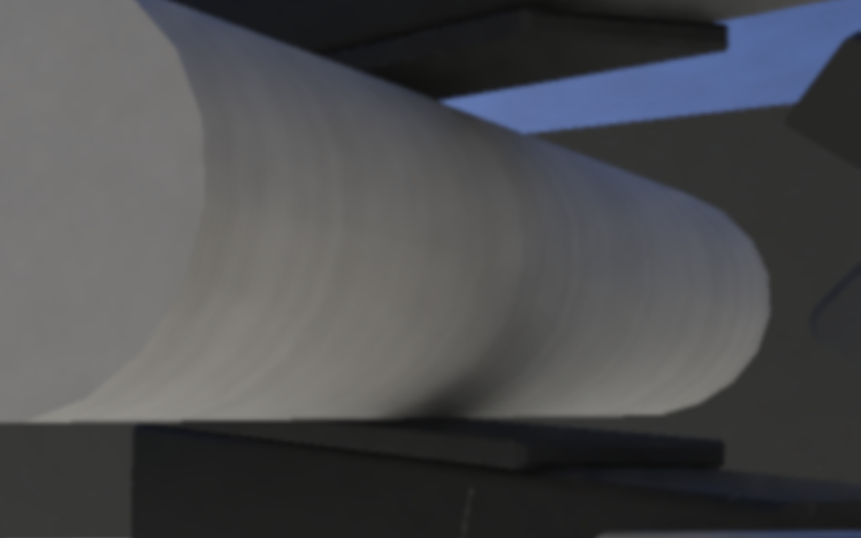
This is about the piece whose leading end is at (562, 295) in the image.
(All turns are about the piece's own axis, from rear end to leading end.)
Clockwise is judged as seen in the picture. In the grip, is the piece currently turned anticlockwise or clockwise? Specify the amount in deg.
clockwise, 5°
